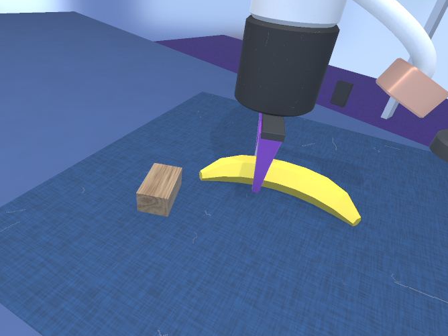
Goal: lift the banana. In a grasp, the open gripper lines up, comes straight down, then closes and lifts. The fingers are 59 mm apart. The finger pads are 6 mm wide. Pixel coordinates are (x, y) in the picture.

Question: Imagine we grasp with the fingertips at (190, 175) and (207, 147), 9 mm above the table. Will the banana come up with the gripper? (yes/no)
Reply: no
